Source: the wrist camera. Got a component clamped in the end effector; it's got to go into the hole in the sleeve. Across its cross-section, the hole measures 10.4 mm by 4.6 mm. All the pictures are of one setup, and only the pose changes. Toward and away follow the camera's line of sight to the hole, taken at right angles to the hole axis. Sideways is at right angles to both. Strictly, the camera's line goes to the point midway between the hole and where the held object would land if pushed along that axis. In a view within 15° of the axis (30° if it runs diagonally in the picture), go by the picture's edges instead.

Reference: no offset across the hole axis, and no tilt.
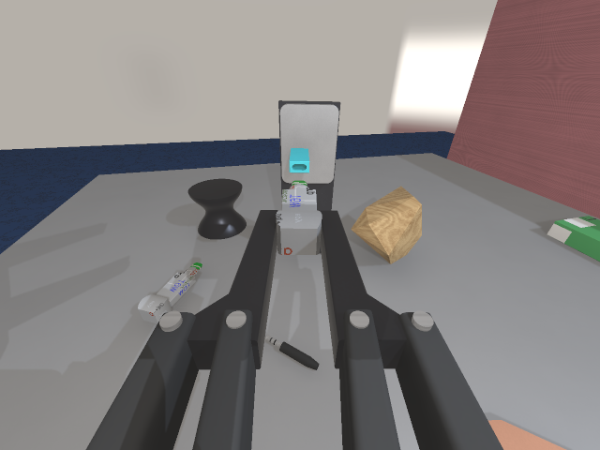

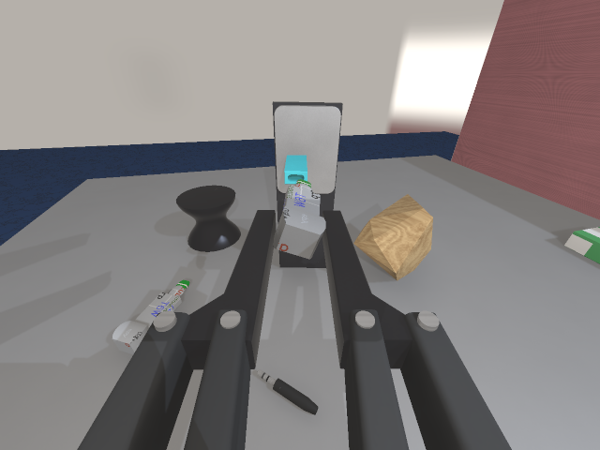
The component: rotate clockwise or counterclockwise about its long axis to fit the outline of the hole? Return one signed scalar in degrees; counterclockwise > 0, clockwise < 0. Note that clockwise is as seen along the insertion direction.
18
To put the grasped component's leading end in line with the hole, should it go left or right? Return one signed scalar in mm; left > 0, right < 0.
5
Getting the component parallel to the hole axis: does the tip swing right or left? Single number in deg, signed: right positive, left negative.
-3
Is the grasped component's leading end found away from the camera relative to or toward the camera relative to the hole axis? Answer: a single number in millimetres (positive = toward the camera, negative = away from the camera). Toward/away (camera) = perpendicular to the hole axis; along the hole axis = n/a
-1
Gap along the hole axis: 4 mm

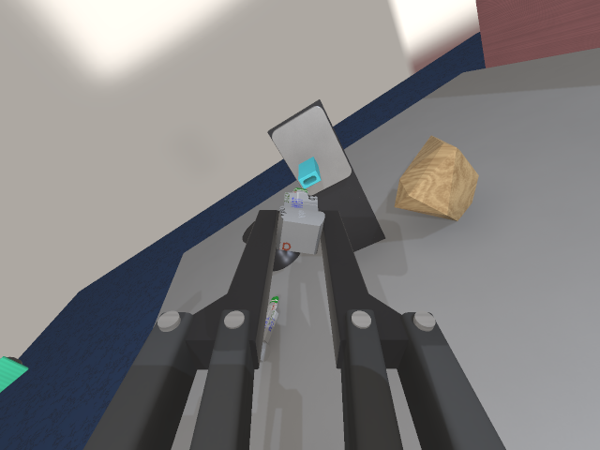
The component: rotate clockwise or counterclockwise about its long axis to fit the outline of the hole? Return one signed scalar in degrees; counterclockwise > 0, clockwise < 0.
39
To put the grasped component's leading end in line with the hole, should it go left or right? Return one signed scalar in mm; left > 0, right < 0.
-6
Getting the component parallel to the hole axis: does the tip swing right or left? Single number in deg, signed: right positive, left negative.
0
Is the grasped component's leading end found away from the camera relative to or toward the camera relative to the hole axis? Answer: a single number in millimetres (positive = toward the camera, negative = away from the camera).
4
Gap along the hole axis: 26 mm

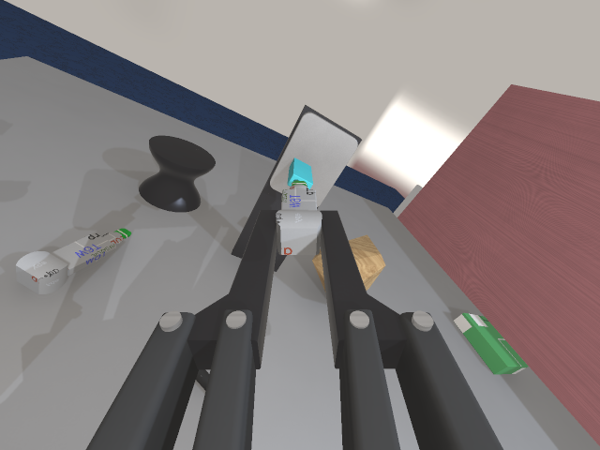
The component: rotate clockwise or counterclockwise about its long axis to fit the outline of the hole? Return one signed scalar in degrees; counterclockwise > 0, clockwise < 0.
-28
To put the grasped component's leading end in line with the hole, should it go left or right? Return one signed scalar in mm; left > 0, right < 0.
-1
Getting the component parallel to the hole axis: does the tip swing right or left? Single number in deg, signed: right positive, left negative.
0
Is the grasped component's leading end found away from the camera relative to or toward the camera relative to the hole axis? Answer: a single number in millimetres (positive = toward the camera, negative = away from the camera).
3
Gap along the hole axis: 5 mm

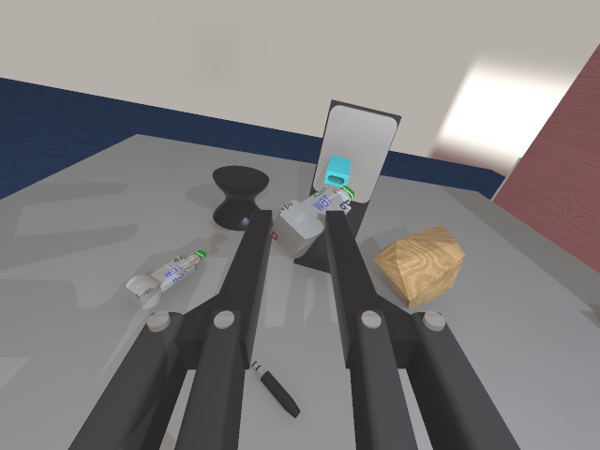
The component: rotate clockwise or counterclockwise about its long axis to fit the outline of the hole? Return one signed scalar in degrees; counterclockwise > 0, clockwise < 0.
18
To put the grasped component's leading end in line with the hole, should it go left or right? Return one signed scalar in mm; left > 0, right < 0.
9
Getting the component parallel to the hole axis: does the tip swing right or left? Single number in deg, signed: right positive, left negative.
-23
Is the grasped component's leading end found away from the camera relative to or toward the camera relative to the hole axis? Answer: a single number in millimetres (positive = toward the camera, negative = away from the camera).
-3
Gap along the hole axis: 6 mm

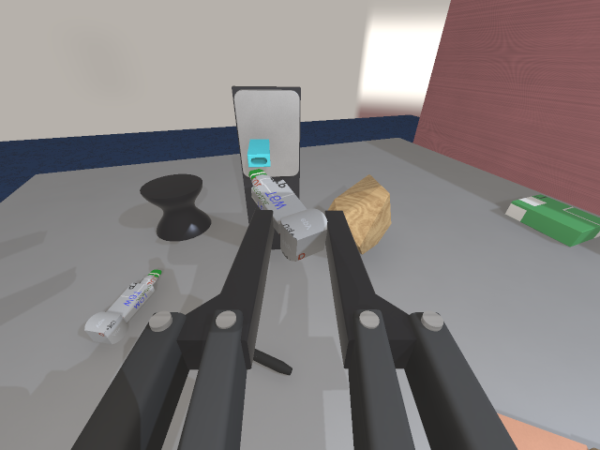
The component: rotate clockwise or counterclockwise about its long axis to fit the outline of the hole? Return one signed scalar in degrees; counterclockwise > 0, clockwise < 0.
0
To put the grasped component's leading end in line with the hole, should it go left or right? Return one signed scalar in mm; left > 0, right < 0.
-2
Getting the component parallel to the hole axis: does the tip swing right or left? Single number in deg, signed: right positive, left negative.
24
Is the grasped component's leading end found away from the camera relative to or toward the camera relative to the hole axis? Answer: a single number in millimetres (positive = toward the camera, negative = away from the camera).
2
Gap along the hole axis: 23 mm

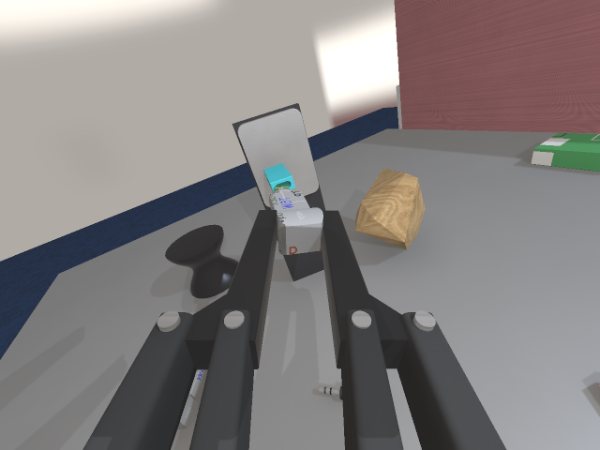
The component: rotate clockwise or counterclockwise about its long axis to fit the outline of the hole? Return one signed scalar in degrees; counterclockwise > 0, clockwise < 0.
16
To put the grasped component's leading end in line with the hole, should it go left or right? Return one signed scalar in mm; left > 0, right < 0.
-2
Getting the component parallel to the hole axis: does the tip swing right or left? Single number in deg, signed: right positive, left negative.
-2
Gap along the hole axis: 0 mm

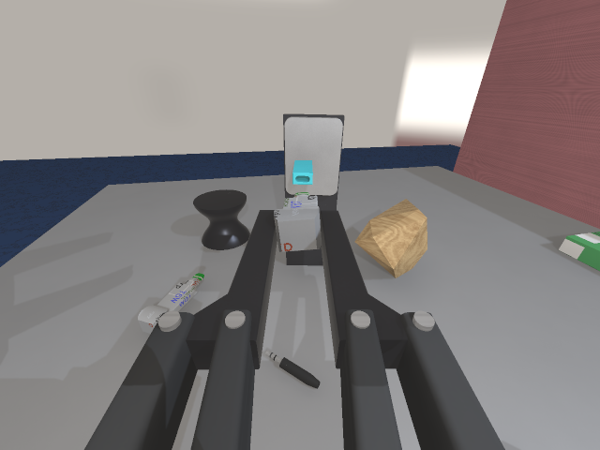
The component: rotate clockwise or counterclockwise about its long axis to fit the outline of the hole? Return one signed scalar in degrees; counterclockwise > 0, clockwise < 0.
-7
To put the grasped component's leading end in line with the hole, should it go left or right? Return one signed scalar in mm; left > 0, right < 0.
0
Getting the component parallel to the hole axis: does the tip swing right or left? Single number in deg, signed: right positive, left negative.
-1
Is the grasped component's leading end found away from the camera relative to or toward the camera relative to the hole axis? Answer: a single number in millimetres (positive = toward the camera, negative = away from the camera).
-2
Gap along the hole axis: 25 mm
